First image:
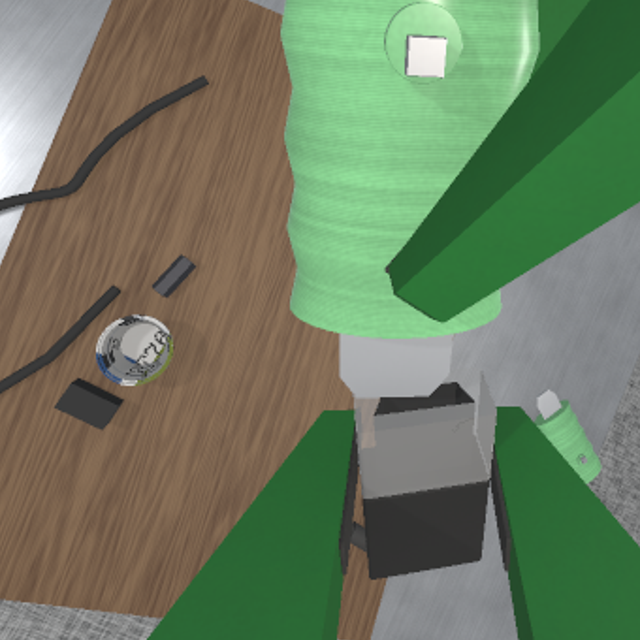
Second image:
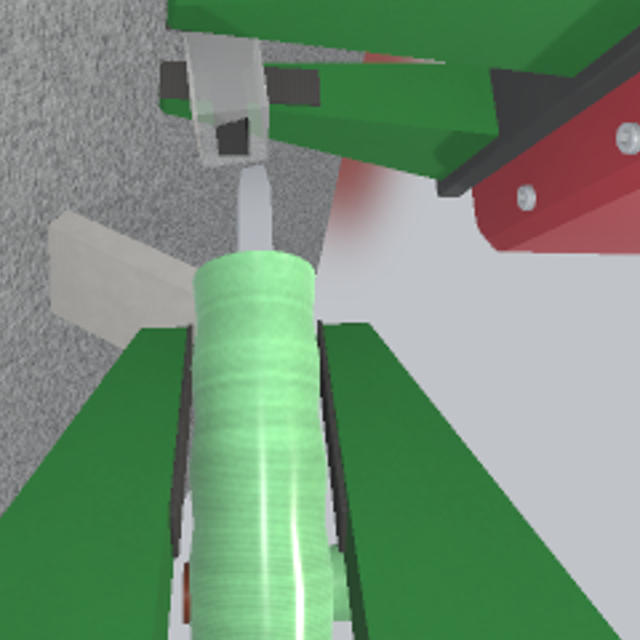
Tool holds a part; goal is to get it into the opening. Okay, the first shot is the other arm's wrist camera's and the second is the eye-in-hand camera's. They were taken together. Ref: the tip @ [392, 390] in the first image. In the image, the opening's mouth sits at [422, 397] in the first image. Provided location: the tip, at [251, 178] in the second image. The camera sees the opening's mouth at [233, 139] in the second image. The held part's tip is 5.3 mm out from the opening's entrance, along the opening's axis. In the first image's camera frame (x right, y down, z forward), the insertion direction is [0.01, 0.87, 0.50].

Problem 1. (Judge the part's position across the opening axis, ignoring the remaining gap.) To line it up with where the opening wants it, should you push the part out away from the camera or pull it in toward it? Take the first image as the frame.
Push out
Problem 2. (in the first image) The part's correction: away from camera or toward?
Away from the camera.
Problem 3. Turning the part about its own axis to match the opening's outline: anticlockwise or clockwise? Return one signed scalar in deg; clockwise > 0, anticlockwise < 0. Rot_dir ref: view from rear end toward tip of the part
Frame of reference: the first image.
-3
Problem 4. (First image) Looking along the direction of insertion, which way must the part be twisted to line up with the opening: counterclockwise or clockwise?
counterclockwise
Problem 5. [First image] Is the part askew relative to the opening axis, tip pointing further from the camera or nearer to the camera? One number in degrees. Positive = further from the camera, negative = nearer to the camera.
-7
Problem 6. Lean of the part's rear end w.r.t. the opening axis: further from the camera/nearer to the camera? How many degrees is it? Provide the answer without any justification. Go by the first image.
7 degrees further
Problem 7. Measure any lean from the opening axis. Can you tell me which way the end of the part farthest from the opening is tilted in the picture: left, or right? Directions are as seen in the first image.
Right
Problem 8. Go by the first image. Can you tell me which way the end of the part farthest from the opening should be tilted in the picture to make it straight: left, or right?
Left
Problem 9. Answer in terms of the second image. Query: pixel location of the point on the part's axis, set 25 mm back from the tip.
[254, 331]
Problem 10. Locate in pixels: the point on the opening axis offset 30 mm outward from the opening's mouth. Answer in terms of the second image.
[256, 327]
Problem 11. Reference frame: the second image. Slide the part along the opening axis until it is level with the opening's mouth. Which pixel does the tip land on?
[247, 149]
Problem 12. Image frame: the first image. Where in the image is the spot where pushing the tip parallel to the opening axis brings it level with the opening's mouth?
[393, 411]
